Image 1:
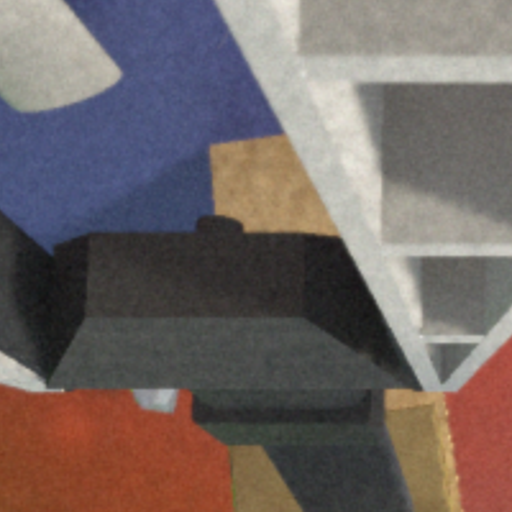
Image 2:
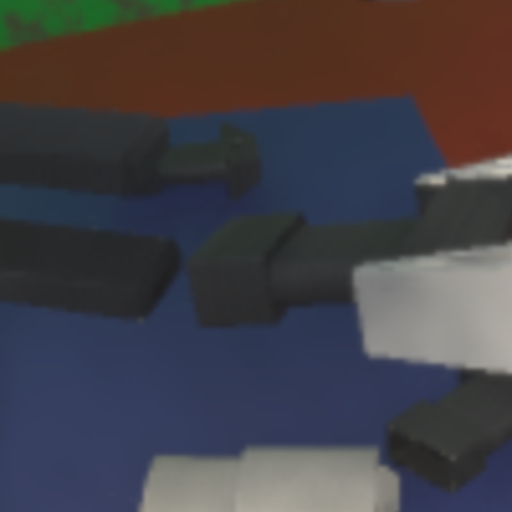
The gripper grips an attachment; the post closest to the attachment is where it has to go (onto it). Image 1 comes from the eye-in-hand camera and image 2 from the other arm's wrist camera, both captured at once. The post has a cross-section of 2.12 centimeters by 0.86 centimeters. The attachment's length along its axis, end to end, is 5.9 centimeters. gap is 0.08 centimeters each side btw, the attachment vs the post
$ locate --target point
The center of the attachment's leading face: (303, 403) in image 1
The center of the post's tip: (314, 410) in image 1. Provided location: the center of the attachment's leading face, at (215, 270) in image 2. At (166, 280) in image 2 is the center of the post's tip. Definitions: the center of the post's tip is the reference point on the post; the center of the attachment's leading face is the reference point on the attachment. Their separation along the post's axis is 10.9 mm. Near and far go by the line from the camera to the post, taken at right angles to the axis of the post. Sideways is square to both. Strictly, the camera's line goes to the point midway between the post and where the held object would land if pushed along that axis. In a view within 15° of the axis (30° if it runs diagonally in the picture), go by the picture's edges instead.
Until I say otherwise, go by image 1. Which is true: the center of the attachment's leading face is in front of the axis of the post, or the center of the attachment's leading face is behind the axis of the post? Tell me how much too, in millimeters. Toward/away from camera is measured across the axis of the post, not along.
3.5 mm in front

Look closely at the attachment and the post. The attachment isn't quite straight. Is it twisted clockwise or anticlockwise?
clockwise

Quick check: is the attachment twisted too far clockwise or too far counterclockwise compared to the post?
clockwise

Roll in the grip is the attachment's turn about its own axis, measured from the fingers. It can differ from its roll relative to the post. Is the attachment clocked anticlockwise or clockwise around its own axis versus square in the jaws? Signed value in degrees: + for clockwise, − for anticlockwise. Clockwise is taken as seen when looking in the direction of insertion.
0

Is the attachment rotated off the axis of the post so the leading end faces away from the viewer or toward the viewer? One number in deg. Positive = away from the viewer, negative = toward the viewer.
10

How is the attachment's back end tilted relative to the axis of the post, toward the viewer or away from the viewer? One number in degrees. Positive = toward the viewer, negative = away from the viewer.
10
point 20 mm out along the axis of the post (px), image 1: (289, 357)
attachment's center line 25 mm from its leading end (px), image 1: (267, 360)
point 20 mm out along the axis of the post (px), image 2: (260, 291)
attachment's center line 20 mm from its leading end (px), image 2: (310, 264)
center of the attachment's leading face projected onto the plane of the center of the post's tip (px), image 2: (164, 264)
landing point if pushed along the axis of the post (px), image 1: (316, 430)

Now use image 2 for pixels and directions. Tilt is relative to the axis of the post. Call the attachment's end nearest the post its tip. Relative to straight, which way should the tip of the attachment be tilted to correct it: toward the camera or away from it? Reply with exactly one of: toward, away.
toward
